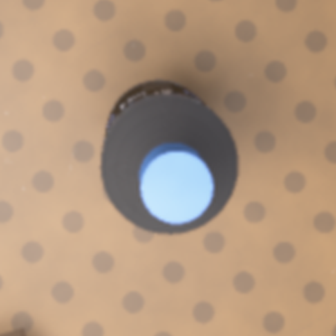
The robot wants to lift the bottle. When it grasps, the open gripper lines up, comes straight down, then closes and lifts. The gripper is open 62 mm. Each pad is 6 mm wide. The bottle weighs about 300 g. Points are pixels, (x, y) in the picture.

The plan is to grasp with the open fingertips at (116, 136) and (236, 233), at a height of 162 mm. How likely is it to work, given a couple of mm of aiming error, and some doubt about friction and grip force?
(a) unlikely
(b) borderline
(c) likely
c
